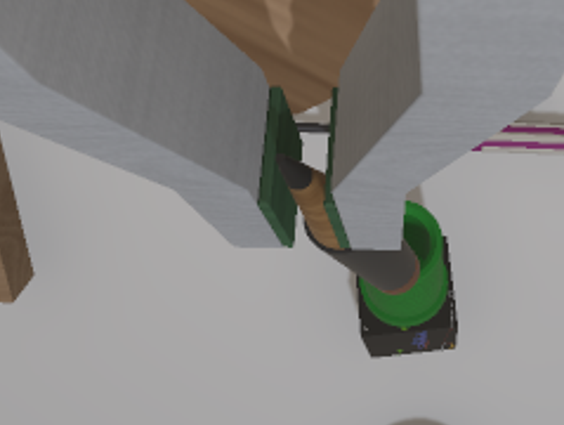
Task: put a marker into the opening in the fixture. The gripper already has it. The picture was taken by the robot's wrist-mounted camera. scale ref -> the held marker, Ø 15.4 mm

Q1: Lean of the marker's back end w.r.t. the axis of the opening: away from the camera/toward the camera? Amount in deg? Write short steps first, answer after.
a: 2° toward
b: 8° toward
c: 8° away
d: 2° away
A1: Leading end at [395, 269]
50 mm back along its center line: [359, 235]
If it were straight, that would be at [381, 200]
The difference has a component of 29.0 px toward the camera
At about 4.01 px/mm, that's 29.0 / 4.01 = 7.2 mm
Its back end leans asin(7.2 / 50) = 8° that way, so its leading end points away from the camera
So: b
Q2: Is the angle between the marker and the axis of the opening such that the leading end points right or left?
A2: Right
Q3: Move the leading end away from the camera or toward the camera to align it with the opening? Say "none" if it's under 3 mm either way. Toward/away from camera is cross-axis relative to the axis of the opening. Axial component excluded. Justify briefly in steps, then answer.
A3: Leading end at [395, 269], opening at [397, 241]
Gap along the axis ≈ 3.9 mm
Pushed straight in, it lands at [395, 274]
Its miss has a component of 32.2 px toward the camera
Scale that way ≈ 3.04 px/mm
Offset = 32.2 / 3.04 = 10.6 mm
So: Away
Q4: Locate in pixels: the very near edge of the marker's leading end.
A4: [399, 291]
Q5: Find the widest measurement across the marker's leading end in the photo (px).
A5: 44 px
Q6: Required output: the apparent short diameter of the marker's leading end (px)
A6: 43 px
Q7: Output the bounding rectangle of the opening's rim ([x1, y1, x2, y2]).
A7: [364, 210, 430, 272]
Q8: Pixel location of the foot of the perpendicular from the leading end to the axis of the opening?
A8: [396, 236]
